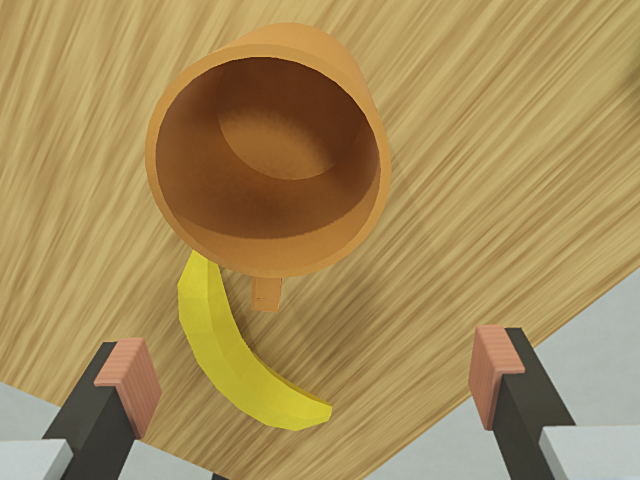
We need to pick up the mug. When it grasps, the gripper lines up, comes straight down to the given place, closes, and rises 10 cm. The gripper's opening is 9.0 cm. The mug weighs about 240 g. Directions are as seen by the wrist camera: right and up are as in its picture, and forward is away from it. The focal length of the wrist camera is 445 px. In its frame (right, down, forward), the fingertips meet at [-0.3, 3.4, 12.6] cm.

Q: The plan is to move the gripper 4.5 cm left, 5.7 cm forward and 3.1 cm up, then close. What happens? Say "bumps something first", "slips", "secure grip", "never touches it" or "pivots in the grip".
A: bumps something first

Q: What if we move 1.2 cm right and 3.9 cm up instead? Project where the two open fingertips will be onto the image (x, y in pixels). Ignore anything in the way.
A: [195, 229] and [513, 214]

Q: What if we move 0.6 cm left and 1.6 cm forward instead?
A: [153, 351] and [434, 342]

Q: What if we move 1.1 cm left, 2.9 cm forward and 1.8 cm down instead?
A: [154, 394] and [411, 387]

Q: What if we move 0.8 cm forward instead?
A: [163, 358] and [462, 348]

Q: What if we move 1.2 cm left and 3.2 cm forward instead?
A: [153, 339] and [404, 330]

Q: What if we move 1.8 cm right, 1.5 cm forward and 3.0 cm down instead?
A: [229, 446] and [514, 439]
